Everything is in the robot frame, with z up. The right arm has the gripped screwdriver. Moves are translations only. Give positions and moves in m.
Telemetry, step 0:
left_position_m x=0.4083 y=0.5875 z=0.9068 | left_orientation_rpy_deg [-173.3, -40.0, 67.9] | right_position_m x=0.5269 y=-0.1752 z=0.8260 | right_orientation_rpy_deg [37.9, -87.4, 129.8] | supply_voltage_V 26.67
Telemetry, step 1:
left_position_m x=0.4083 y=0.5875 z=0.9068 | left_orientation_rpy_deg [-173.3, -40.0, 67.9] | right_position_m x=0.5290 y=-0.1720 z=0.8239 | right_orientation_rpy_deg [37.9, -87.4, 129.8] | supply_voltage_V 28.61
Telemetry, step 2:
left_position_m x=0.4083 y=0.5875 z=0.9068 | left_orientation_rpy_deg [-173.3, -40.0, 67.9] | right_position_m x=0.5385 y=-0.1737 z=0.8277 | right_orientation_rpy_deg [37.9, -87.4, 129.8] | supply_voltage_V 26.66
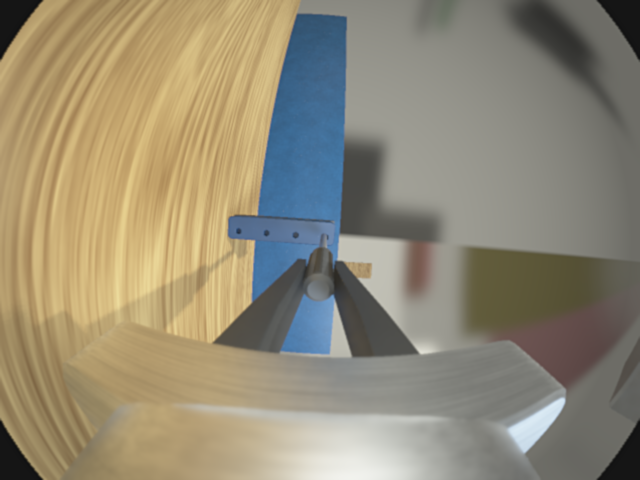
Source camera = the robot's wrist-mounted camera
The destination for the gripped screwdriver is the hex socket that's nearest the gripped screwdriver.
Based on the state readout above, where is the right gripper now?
x=0.5385 y=-0.1737 z=0.8277
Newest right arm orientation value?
[37.9, -87.4, 129.8]
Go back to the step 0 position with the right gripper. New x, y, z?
x=0.5269 y=-0.1752 z=0.8260
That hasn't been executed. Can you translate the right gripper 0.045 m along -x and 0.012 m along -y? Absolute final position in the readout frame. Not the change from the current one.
x=0.4935 y=-0.1857 z=0.8277
